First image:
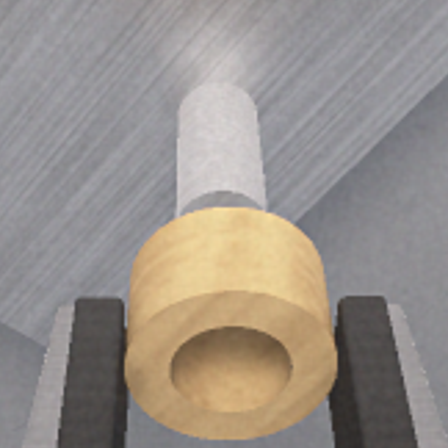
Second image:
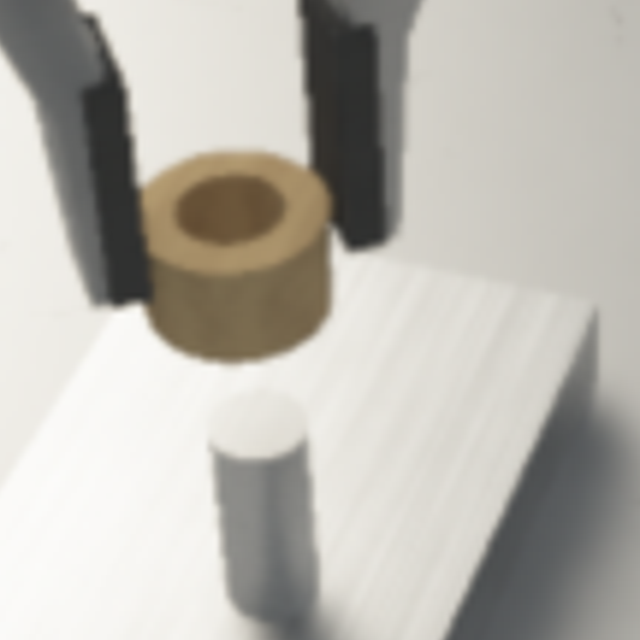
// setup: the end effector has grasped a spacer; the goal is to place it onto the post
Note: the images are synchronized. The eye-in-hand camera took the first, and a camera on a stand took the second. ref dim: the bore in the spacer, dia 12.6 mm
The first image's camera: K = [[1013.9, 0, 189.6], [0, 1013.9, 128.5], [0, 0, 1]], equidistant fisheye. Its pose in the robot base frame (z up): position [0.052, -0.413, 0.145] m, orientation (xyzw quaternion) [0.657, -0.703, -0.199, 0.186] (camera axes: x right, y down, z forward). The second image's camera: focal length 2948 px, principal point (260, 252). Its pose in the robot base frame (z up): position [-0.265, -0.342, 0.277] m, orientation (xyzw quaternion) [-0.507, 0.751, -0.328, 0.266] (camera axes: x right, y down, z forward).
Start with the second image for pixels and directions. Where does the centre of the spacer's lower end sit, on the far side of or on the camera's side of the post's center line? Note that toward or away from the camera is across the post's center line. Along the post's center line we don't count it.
far side

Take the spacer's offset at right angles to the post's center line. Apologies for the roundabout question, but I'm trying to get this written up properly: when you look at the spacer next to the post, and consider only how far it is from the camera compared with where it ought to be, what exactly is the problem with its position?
It's too far from the camera

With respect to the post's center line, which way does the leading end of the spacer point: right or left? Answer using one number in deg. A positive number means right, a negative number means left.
0
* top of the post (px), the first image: (222, 228)
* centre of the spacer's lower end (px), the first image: (227, 283)
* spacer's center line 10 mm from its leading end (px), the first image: (230, 344)
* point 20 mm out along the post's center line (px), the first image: (227, 336)
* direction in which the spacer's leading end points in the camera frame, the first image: [0.00, -0.52, 0.85]
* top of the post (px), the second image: (257, 423)
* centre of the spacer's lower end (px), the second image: (238, 303)
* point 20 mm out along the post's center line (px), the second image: (245, 294)
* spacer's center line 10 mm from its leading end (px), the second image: (232, 236)
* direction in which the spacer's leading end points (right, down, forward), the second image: [0.07, 0.76, 0.64]
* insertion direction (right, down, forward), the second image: [0.07, 0.76, 0.64]
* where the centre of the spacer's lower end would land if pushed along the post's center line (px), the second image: (248, 401)
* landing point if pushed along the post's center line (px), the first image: (223, 203)
